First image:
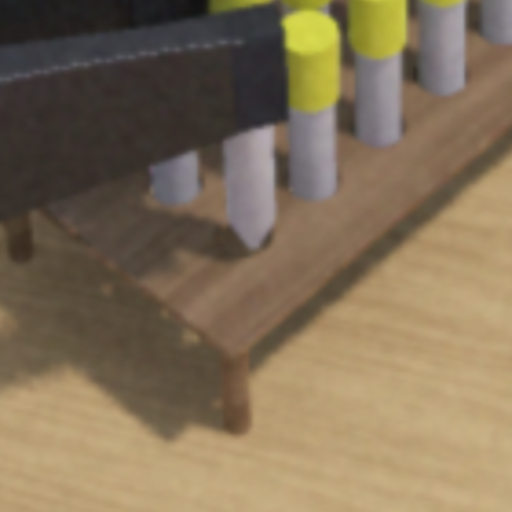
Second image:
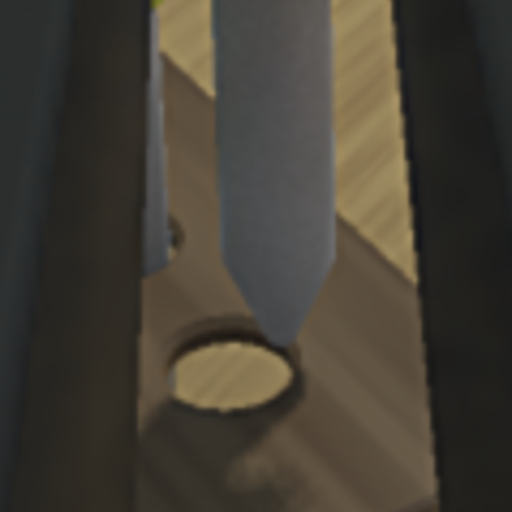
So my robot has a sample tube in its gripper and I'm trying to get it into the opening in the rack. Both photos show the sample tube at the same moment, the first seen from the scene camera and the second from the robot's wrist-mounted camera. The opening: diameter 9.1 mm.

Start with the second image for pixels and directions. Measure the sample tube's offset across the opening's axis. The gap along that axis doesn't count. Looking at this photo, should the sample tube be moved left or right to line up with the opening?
It should be moved left.

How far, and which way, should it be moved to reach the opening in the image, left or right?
3.8 mm left

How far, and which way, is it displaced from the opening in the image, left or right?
3.8 mm right
